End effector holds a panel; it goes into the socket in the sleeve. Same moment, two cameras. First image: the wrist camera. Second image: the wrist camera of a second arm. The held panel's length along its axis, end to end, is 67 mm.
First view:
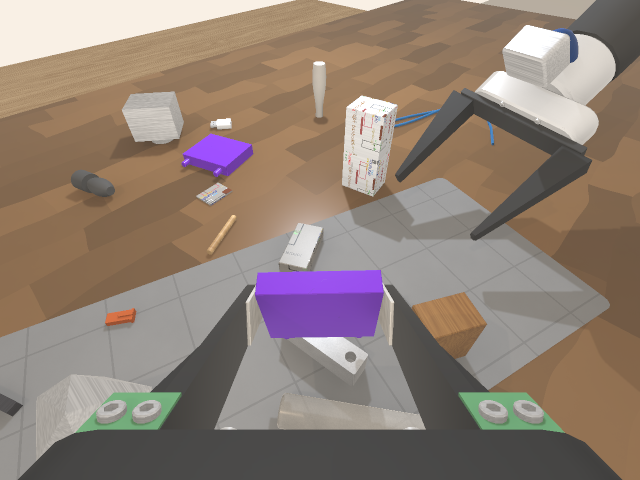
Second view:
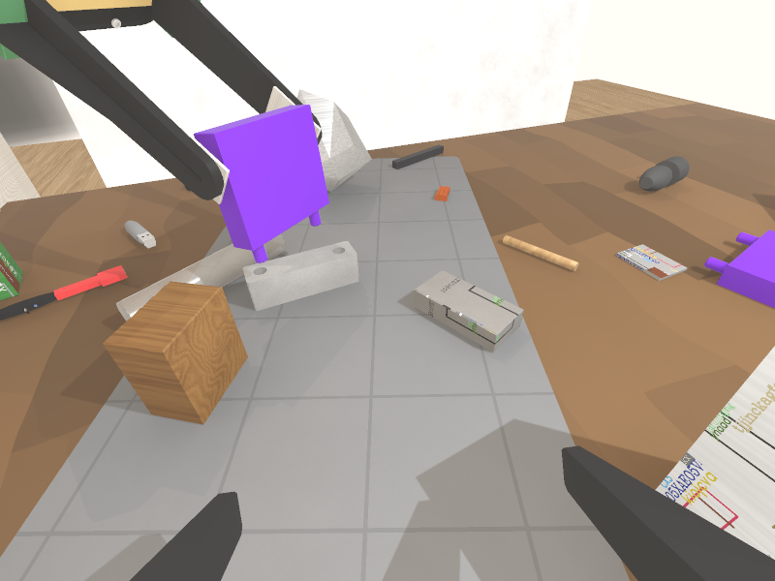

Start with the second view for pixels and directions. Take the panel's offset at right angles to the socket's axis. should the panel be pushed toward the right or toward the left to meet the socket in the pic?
toward the right

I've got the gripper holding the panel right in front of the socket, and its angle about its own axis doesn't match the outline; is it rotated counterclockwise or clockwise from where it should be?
It's rotated 37° counterclockwise from where it should be.

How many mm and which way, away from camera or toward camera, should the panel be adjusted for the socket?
3.0 mm toward the camera.

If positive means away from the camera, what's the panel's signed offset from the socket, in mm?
+3.0 mm

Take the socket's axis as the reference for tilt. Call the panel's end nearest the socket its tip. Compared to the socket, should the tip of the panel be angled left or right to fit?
Left.

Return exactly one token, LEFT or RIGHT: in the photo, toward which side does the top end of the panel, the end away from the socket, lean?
LEFT

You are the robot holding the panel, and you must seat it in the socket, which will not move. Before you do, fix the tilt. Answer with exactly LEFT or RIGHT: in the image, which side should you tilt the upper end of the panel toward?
RIGHT

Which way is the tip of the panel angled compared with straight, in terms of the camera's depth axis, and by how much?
Toward the camera, 6°

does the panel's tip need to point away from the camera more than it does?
yes

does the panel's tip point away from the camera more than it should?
no
